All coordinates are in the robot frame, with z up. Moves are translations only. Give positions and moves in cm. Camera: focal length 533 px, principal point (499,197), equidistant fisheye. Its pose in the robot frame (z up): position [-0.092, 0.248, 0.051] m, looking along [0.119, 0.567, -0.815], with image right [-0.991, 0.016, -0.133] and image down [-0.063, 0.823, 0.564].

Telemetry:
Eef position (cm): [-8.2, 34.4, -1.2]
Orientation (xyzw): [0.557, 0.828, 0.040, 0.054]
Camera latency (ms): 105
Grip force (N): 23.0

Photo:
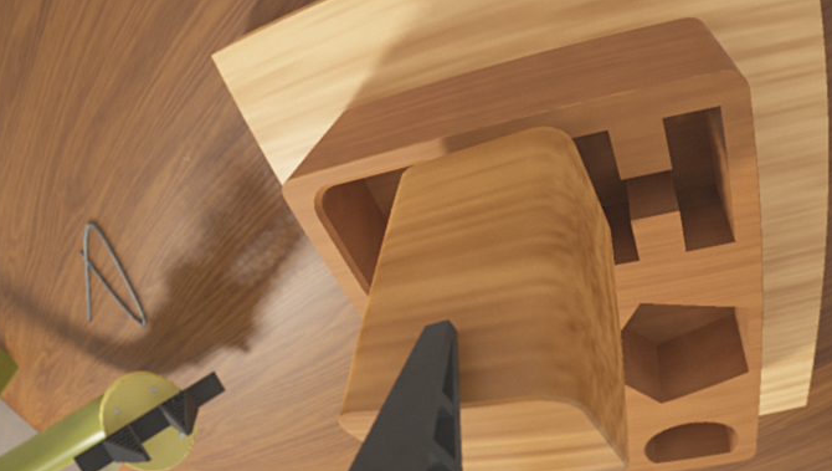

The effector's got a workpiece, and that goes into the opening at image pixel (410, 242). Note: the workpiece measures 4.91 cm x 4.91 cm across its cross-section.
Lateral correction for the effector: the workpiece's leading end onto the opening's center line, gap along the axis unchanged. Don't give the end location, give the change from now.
[3.3, 2.0, 0.0]
